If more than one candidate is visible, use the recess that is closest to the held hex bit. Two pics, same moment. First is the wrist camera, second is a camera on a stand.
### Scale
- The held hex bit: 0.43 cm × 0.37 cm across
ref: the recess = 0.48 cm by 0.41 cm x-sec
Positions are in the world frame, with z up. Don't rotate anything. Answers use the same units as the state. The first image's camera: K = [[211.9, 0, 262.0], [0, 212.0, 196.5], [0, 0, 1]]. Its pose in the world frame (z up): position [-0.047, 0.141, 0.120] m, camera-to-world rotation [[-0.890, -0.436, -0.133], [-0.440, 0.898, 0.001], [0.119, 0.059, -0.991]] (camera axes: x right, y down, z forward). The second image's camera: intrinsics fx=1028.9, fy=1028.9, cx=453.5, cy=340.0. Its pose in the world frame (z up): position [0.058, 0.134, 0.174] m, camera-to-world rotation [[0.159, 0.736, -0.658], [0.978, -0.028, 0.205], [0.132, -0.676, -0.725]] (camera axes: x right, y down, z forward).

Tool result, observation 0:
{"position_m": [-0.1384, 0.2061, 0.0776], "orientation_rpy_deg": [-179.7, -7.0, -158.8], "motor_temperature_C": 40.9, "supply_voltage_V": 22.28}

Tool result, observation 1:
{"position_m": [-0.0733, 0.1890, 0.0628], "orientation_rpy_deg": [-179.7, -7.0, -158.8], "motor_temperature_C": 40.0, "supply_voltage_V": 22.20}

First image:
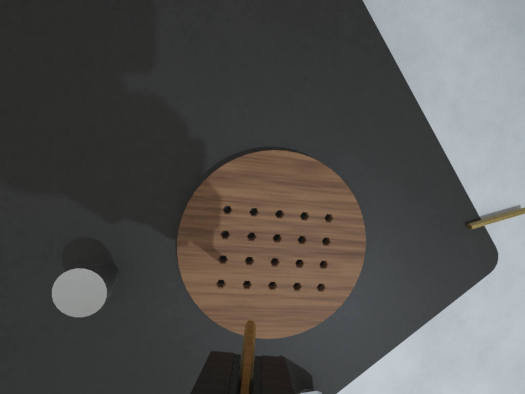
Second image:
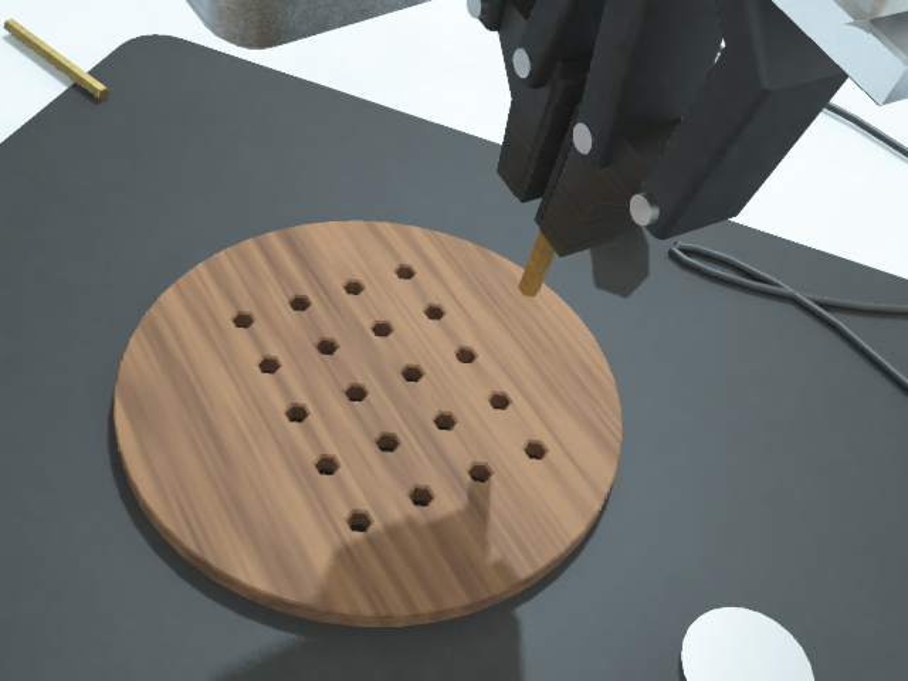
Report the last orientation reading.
[-179.7, -7.0, -158.8]

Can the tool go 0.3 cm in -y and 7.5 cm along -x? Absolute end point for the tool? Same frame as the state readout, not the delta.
[-0.1483, 0.1860, 0.0628]

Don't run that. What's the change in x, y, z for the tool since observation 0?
[0.0651, -0.0171, -0.0148]
